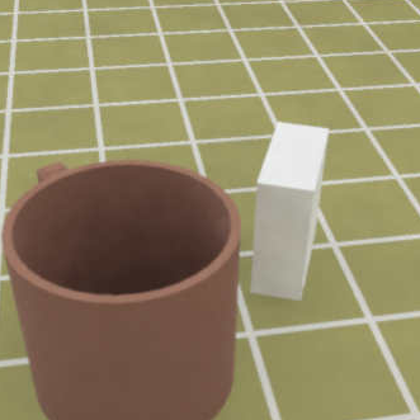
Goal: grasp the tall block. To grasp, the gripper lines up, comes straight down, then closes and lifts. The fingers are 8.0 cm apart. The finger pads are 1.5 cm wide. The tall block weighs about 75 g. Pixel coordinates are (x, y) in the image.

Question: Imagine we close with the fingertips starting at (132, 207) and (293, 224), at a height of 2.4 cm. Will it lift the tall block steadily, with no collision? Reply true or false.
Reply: false
